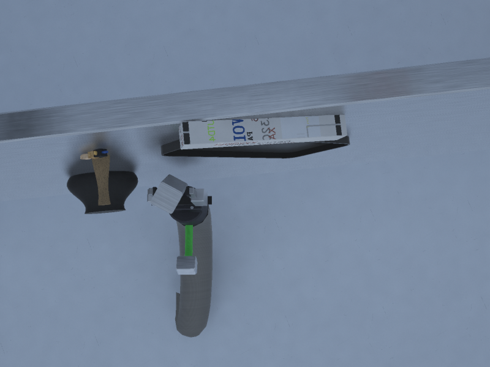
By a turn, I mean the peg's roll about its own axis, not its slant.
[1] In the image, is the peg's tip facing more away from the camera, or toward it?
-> Toward
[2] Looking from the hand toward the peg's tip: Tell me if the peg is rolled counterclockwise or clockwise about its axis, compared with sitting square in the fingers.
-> Counterclockwise
